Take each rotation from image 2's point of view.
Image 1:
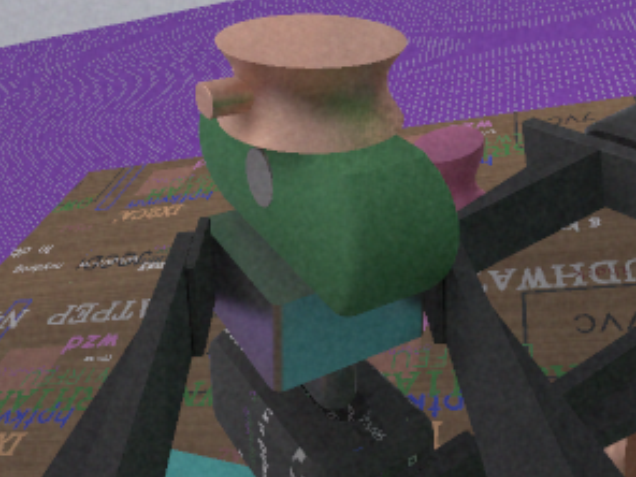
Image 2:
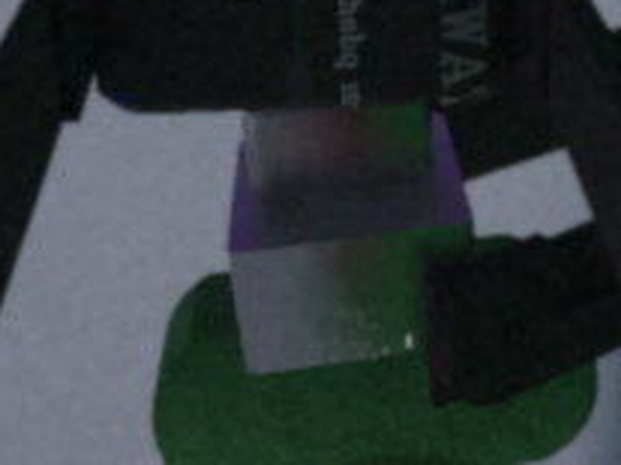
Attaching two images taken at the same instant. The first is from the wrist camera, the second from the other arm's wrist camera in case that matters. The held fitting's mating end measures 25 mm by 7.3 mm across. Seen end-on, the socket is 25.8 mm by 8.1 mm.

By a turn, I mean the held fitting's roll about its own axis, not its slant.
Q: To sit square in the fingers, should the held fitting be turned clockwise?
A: No

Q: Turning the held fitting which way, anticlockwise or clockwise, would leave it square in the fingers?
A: Anticlockwise

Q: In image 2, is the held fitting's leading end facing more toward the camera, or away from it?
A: Toward
